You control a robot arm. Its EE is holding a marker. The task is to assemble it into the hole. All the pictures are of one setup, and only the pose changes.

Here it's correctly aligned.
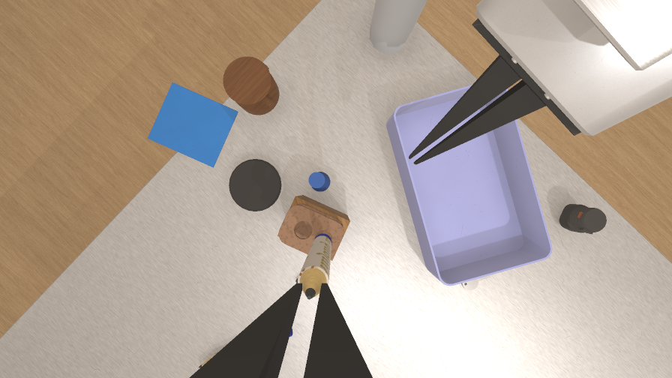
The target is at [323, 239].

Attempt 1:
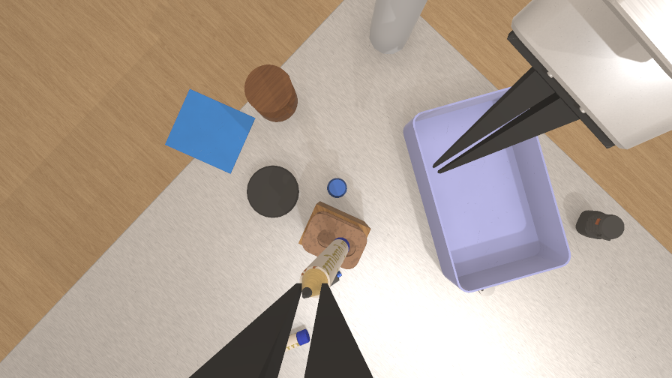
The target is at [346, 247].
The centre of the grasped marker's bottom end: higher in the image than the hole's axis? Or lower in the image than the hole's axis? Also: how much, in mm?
6 mm higher
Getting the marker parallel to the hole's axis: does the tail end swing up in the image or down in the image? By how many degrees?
1.7° down
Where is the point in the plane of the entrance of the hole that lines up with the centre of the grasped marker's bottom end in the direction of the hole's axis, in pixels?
[340, 242]
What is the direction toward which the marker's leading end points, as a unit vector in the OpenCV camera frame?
[0.14, 0.03, 0.99]

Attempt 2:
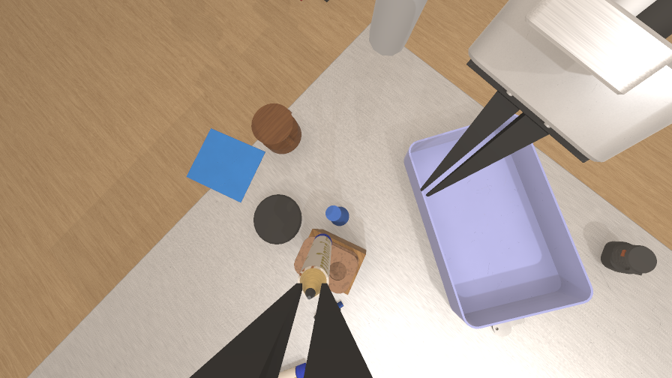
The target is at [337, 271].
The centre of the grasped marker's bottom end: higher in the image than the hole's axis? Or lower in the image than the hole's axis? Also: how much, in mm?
32 mm higher
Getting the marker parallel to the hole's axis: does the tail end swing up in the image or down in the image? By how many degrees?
8.4° up
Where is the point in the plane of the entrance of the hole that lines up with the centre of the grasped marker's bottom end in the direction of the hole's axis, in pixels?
[326, 241]
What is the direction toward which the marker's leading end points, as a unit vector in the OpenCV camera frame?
[0.00, 0.00, 1.00]

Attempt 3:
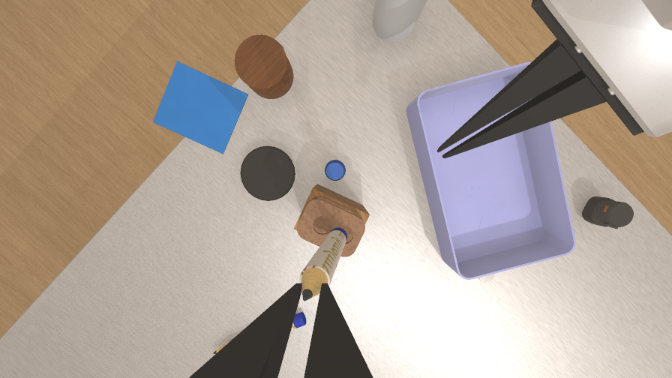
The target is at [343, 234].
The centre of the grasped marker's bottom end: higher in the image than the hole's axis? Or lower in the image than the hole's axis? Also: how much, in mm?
0 mm
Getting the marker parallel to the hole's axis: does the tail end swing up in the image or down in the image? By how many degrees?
1.8° down
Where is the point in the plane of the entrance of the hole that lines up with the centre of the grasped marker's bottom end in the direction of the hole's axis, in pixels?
[338, 234]
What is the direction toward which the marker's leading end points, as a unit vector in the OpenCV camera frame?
[0.13, -0.05, 0.99]

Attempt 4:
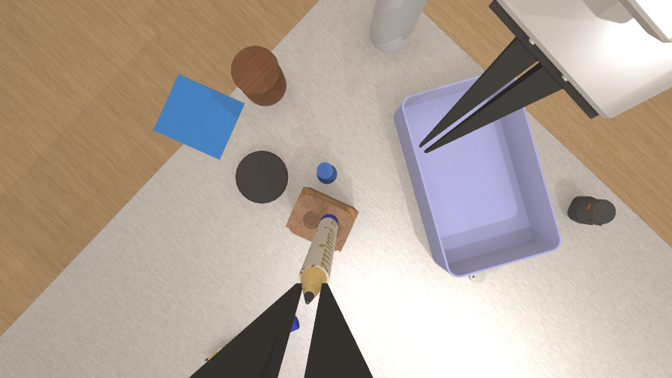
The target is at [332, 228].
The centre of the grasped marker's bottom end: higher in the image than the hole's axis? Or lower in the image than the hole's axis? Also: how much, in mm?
9 mm higher
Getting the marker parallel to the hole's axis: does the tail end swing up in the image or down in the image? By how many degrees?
9.2° up
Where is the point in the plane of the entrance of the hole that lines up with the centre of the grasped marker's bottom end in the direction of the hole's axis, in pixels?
[329, 220]
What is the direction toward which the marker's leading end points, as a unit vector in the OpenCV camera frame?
[0.05, -0.16, 0.99]

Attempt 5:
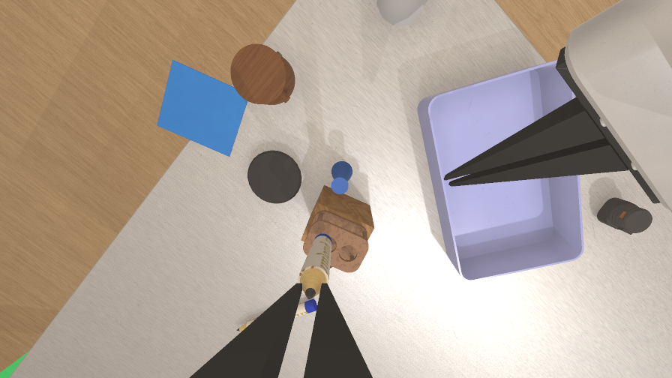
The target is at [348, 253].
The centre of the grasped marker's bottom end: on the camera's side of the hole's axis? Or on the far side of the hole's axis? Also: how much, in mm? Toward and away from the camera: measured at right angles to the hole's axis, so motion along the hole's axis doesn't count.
16 mm to the camera's side
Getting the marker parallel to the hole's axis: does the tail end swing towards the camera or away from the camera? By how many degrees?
16.2° away
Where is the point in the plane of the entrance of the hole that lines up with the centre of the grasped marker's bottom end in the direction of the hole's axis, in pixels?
[324, 237]
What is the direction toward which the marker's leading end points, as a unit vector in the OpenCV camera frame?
[0.00, 0.00, 1.00]

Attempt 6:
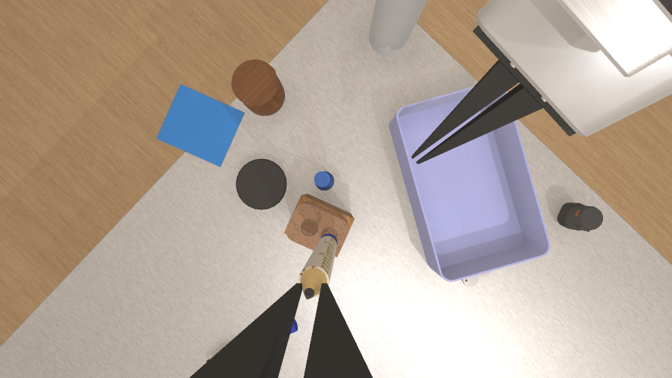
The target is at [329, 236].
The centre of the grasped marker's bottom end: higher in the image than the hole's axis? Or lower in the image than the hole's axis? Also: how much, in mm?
2 mm lower
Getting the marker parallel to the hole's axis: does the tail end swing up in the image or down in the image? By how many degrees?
0.1° down
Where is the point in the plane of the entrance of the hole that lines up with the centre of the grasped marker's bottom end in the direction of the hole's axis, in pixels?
[329, 237]
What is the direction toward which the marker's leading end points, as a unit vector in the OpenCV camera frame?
[0.05, 0.00, 1.00]

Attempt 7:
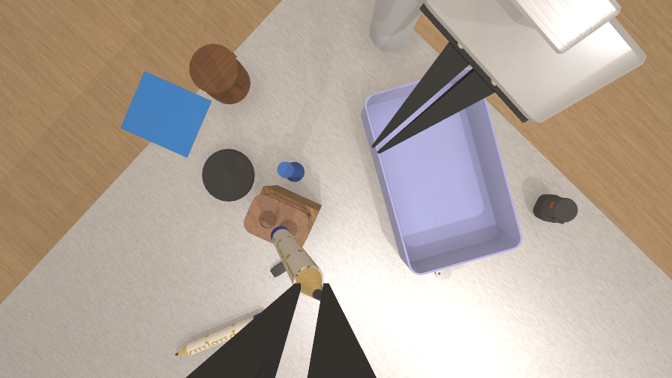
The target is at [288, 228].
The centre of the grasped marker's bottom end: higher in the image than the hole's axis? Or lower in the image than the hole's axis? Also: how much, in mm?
2 mm lower
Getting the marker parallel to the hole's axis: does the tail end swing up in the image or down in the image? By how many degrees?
2.4° up
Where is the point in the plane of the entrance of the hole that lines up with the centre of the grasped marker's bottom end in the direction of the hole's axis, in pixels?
[284, 230]
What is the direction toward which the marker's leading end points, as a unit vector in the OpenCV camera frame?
[-0.33, -0.07, 0.94]
